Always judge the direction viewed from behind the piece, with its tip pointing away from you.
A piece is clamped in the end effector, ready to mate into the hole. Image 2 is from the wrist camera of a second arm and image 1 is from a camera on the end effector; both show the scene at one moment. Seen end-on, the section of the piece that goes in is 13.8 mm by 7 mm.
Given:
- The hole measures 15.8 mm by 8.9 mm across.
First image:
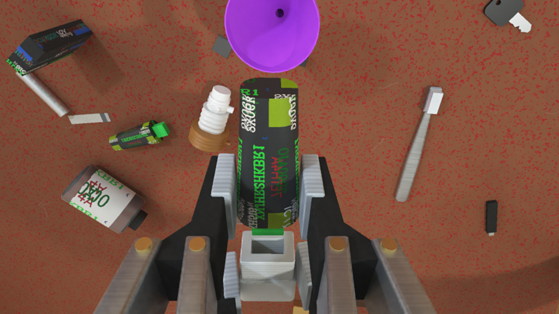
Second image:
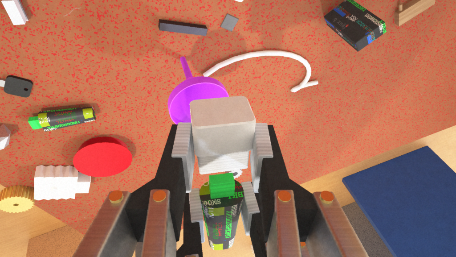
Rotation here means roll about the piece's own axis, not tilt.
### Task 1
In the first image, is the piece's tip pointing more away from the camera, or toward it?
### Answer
away
